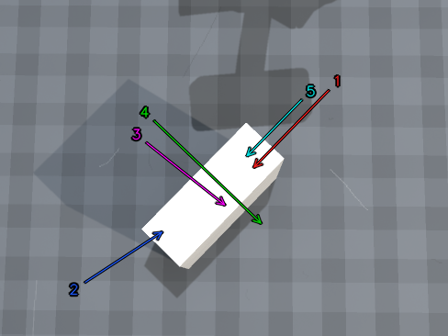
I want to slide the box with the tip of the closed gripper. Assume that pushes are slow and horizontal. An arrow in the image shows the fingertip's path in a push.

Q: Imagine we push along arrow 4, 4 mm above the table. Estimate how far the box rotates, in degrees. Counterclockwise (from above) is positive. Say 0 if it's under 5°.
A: -53
